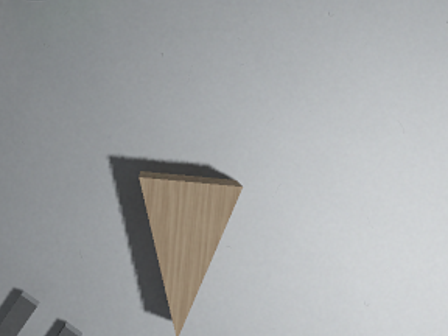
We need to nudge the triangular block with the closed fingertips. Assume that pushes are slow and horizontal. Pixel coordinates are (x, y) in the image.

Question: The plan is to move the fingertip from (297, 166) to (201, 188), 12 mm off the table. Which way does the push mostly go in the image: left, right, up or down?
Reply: left

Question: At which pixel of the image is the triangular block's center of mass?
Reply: (185, 229)

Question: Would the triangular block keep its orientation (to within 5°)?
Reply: No.
